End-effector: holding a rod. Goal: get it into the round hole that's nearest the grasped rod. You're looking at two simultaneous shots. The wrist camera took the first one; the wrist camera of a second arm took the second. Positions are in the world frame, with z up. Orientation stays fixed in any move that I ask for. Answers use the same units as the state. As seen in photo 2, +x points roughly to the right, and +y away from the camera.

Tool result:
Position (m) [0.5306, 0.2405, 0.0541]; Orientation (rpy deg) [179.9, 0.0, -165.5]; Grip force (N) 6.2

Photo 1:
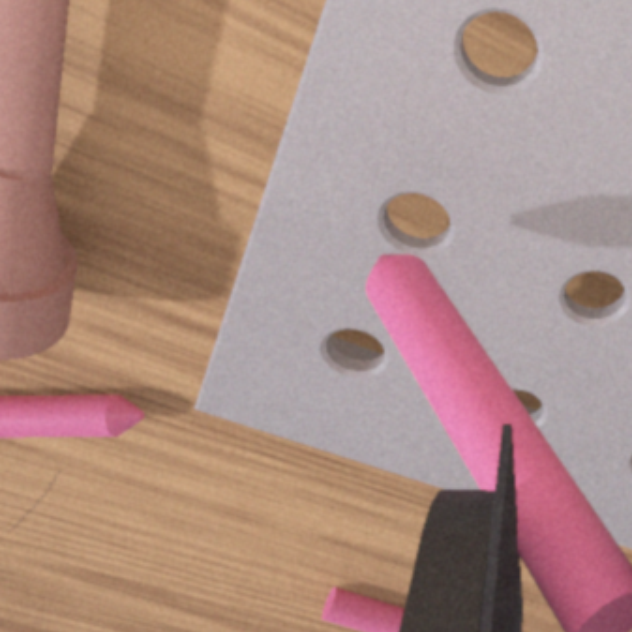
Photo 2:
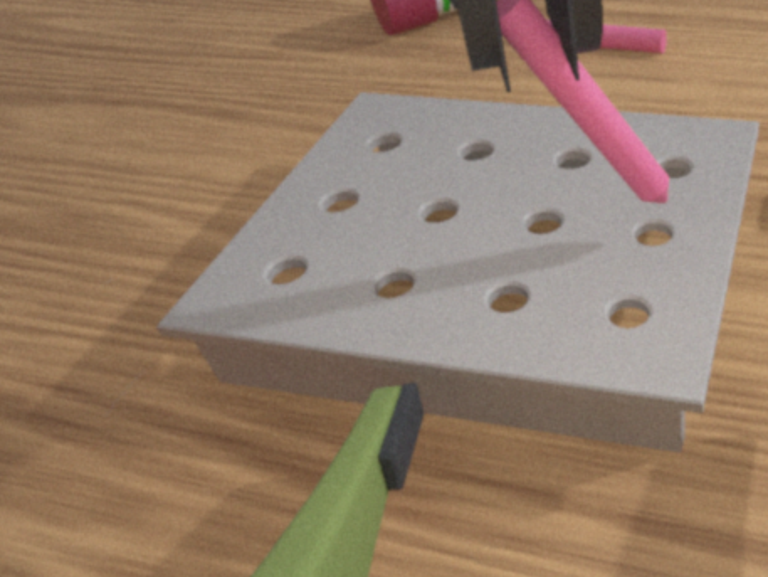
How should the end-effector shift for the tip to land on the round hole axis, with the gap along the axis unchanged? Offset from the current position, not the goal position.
[-0.0021, 0.0000, 0.0000]
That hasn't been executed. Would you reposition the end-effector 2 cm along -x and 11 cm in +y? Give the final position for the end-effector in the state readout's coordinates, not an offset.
[0.5106, 0.3505, 0.0541]
